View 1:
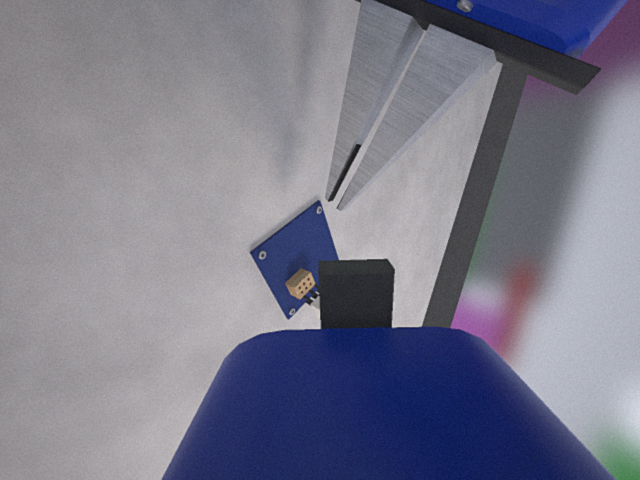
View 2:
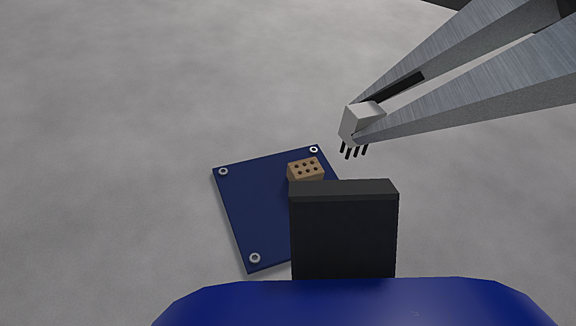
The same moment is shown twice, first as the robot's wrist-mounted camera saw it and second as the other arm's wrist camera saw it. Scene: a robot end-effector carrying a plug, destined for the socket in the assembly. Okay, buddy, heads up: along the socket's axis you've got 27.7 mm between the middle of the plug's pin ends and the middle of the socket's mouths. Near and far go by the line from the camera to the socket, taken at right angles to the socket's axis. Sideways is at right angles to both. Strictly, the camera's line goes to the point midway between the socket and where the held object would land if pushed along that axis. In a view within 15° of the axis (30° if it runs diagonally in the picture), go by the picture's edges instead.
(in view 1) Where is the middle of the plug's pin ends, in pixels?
[310, 293]

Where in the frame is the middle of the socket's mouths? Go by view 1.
[305, 285]

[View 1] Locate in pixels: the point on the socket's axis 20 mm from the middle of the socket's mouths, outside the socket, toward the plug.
[324, 294]

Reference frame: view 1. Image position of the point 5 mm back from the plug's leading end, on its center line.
[316, 296]

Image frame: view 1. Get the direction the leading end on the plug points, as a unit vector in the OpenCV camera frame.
[-0.69, -0.29, 0.66]

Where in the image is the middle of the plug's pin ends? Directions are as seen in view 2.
[352, 152]

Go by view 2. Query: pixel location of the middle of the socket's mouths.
[306, 167]

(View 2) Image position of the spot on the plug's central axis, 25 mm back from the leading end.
[364, 114]

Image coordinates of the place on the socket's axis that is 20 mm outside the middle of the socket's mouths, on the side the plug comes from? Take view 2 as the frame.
[310, 143]

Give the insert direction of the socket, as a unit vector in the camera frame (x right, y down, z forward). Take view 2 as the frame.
[-0.09, 0.67, 0.74]

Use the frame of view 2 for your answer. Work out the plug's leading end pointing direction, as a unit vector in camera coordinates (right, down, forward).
[-0.11, 0.72, 0.69]

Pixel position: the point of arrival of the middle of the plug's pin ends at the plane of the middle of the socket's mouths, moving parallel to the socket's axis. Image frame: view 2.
[341, 185]

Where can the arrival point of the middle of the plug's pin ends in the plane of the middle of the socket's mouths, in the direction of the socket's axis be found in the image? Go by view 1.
[283, 280]

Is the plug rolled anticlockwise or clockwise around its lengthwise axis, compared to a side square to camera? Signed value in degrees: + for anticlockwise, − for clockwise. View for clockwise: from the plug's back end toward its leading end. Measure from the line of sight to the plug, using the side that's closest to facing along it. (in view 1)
-22

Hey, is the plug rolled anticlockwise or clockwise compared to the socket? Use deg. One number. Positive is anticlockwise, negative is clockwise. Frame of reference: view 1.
3

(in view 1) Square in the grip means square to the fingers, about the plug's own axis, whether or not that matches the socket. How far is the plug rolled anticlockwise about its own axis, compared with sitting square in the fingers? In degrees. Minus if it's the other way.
25

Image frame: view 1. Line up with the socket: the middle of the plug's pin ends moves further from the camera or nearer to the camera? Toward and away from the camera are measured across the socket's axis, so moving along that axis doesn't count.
Further

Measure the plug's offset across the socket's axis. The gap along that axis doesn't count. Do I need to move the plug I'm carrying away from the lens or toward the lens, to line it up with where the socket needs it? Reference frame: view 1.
I need to move it away from the lens.

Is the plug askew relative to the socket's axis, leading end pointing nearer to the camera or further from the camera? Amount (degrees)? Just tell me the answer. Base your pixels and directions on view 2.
Nearer, 4 degrees

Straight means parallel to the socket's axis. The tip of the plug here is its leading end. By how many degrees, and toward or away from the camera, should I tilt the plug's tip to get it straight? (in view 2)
4 degrees, away from the camera.
